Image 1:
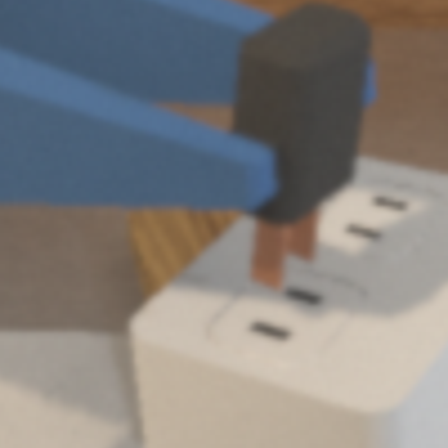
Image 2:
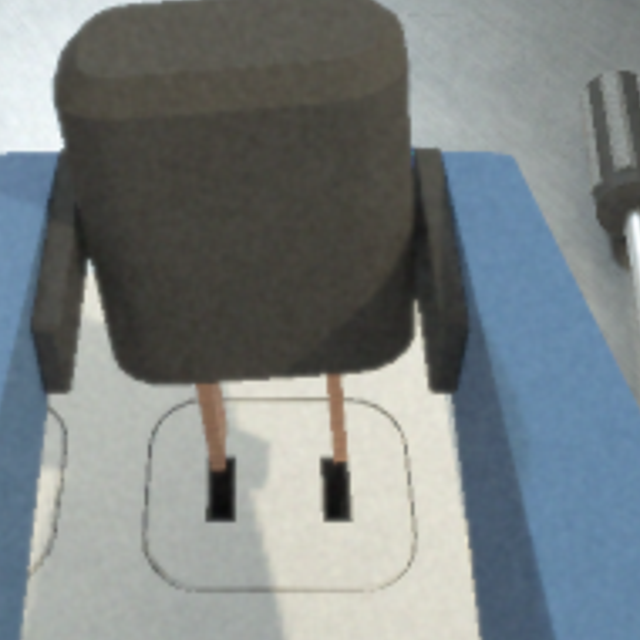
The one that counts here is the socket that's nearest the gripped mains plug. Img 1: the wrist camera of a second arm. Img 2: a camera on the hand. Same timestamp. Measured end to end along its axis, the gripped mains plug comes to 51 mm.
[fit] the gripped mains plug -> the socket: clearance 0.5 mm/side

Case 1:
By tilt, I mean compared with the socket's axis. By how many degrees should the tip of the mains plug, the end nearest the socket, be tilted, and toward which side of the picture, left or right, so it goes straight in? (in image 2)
6.1° to the left
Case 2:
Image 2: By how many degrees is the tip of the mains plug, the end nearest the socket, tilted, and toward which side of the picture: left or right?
6.1° to the right
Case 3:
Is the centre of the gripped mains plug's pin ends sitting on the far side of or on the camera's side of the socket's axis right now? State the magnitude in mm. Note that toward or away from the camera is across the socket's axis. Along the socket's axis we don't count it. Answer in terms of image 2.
Camera's side, 0.2 mm
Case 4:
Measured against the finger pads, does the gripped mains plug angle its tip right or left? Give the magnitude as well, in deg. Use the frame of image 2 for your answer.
Right, 5.8°
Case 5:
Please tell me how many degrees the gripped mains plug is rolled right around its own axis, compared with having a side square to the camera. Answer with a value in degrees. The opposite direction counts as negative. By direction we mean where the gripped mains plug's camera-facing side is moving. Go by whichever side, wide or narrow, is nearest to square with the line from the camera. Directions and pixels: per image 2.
-5.1
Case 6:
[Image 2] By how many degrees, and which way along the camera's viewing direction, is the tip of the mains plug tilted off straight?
7.6° toward the camera
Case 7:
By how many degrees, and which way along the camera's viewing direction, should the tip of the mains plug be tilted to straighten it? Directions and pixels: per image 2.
7.6° away from the camera
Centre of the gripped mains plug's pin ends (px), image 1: [282, 270]
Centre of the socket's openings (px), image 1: [287, 313]
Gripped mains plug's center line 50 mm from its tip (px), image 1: [308, 28]
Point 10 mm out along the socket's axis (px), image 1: [283, 268]
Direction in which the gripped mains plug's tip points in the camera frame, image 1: [-0.06, 0.95, 0.31]
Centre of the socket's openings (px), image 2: [278, 488]
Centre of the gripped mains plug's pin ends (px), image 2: [279, 443]
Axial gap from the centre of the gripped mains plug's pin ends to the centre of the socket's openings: 9.4 mm
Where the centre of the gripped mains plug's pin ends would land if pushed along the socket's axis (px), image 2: [278, 490]
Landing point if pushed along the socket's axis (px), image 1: [286, 312]
